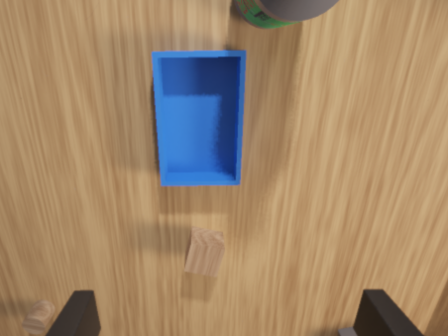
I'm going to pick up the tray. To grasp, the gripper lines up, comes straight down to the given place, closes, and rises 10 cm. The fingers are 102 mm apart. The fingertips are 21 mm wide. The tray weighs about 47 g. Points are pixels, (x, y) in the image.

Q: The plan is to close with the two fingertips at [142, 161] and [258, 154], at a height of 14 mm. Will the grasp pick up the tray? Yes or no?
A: Yes
